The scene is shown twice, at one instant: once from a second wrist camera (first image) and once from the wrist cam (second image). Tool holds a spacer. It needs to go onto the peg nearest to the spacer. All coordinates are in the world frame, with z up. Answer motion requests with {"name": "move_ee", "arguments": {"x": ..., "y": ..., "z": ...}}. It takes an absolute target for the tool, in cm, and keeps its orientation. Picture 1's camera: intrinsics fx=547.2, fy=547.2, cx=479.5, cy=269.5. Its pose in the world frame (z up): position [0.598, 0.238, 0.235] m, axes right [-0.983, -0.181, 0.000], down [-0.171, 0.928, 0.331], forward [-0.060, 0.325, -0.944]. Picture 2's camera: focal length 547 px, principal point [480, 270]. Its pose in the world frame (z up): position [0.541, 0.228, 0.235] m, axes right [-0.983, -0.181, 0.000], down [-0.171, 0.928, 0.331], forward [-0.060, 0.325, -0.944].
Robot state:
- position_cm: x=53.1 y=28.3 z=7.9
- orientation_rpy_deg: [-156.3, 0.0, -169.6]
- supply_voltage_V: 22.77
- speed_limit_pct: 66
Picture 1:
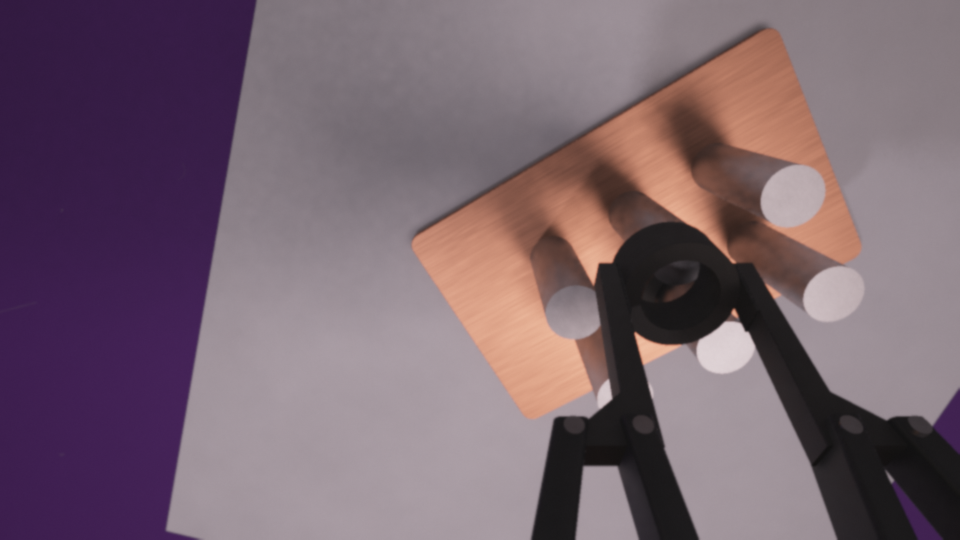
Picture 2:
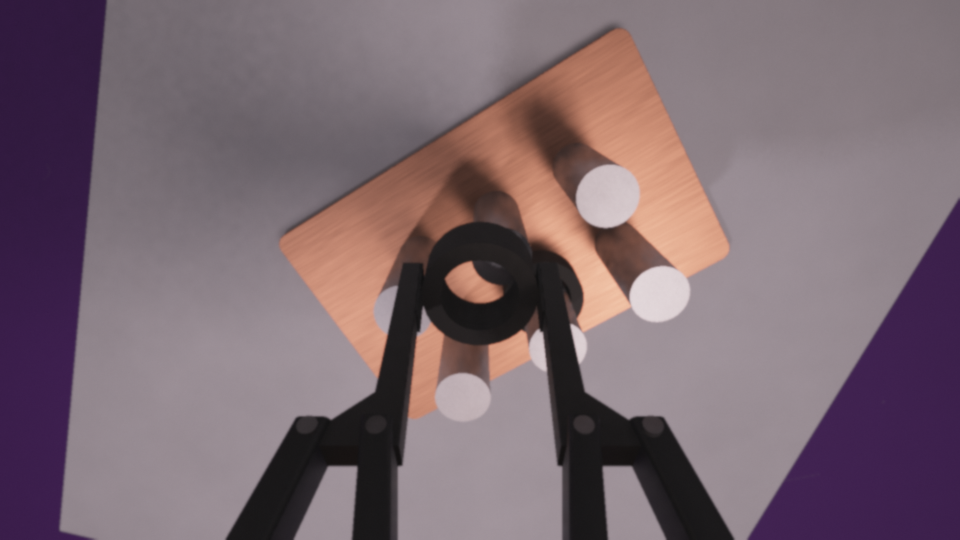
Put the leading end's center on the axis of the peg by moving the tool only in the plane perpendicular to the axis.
{"name": "move_ee", "arguments": {"x": 52.5, "y": 27.9, "z": 7.9}}
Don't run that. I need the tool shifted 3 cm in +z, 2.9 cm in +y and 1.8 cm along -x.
{"name": "move_ee", "arguments": {"x": 51.3, "y": 31.2, "z": 10.9}}
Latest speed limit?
66%
